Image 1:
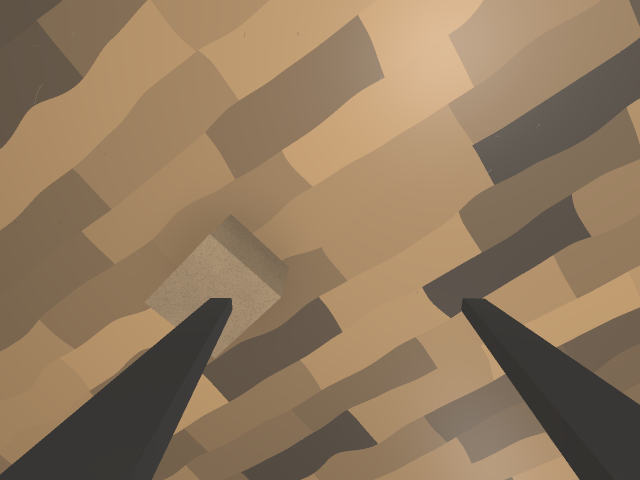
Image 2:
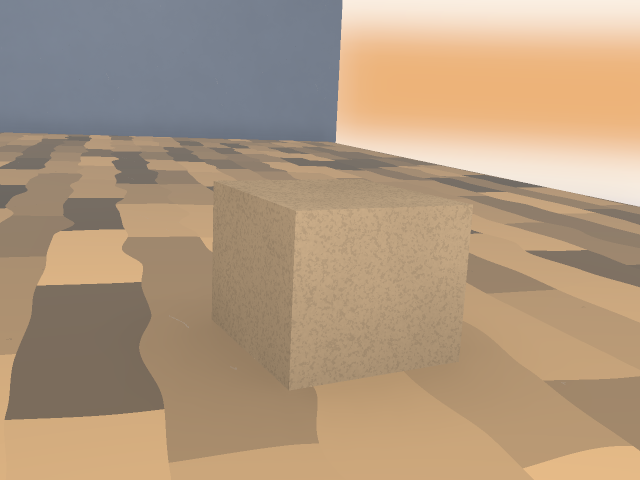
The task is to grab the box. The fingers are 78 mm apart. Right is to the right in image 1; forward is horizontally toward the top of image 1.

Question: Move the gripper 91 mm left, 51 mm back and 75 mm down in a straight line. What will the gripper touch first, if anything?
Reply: Nothing
